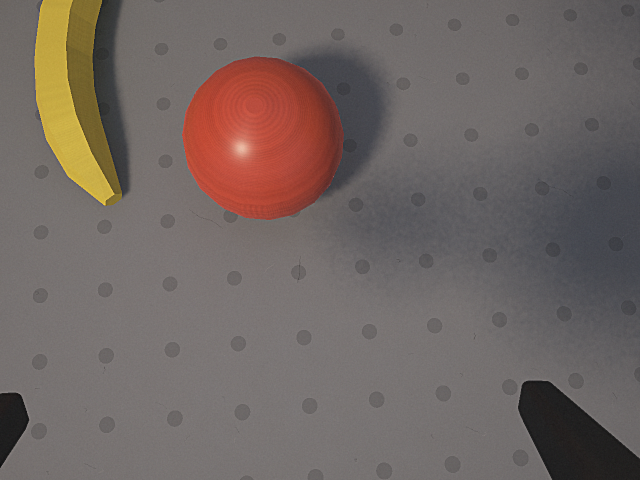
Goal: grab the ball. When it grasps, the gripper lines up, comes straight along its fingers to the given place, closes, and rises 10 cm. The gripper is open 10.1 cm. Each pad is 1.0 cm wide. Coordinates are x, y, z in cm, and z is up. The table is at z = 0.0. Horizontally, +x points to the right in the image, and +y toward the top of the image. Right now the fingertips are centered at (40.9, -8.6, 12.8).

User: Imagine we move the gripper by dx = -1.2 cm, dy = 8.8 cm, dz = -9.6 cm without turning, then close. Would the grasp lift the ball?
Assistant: Yes

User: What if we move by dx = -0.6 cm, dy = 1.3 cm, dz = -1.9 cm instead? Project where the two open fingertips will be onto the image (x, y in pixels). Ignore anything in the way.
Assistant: (51, 342) and (463, 333)

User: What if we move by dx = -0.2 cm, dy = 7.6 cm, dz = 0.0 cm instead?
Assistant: (53, 66) and (489, 57)

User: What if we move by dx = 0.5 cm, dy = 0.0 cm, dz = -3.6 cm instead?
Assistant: (118, 390) and (490, 382)

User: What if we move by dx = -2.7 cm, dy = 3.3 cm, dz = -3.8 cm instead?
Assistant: (16, 272) and (366, 264)

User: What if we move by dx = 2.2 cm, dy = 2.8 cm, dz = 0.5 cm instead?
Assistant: (136, 268) and (629, 257)
